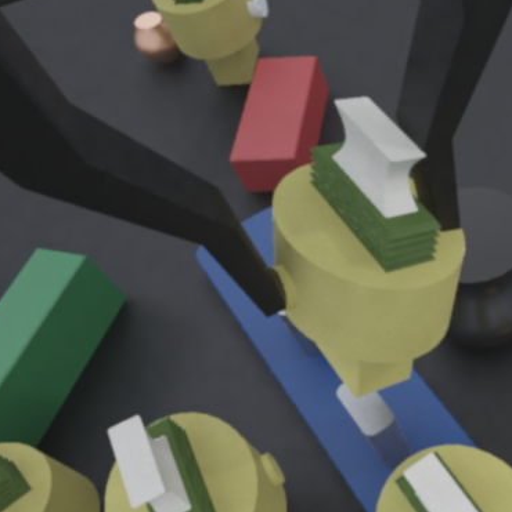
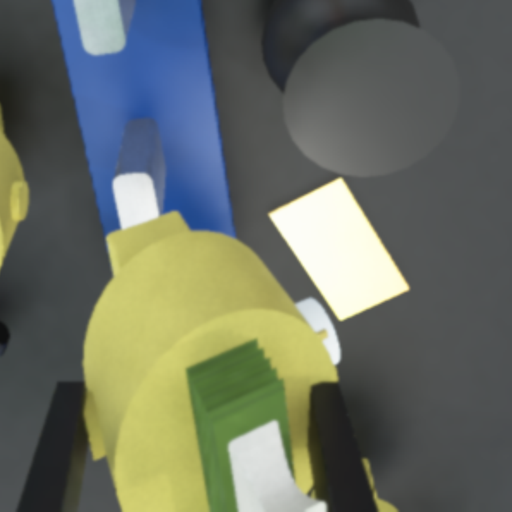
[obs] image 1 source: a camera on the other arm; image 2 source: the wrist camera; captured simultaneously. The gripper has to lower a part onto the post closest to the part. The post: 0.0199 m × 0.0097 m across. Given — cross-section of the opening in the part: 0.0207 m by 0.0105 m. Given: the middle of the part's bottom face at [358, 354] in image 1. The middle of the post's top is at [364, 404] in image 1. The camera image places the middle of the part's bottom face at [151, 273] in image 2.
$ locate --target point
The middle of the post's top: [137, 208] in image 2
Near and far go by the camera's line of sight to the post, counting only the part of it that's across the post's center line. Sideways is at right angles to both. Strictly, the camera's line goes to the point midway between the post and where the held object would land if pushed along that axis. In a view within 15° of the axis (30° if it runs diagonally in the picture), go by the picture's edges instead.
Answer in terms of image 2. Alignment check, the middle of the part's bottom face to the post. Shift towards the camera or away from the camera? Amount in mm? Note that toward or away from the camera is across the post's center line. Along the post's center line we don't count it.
1 mm away
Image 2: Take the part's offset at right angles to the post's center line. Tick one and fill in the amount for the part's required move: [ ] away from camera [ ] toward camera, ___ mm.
Away from camera, 1 mm
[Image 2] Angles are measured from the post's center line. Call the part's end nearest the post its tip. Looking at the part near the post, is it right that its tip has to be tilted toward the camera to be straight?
Yes
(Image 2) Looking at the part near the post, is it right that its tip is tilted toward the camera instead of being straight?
No
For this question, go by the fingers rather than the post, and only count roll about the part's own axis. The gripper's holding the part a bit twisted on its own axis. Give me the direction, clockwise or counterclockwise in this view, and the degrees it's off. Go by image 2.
Counterclockwise, 8°
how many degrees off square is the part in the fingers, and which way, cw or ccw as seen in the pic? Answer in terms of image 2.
8° ccw
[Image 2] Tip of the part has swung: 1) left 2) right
1
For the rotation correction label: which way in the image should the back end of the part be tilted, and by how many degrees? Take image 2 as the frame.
Left, 21°
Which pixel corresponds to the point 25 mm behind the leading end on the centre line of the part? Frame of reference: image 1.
[365, 281]
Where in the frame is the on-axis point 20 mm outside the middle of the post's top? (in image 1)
[345, 371]
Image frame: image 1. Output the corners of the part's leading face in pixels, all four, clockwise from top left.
[306, 330], [361, 313], [411, 378], [355, 399]
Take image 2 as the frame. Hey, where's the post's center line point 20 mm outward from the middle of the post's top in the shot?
[129, 264]
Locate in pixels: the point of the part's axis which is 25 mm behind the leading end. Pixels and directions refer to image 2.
[193, 356]
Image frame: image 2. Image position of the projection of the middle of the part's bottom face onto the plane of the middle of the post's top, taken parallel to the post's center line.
[157, 205]
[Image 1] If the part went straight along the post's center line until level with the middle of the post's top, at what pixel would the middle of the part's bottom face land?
[380, 394]
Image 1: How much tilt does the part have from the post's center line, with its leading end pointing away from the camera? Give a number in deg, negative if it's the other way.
-4
